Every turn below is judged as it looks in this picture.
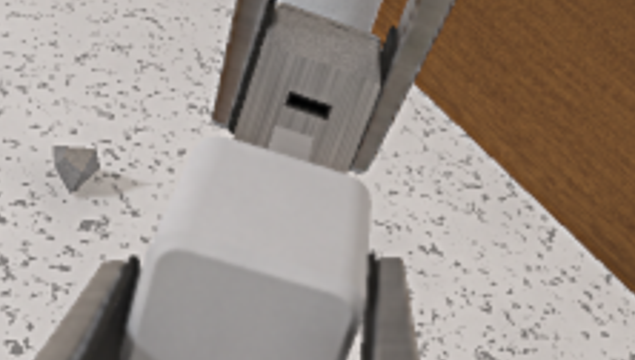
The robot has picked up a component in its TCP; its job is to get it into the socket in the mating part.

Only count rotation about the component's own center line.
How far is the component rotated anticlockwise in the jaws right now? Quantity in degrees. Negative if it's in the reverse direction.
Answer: -20
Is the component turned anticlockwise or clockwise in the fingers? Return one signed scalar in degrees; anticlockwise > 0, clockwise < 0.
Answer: -20
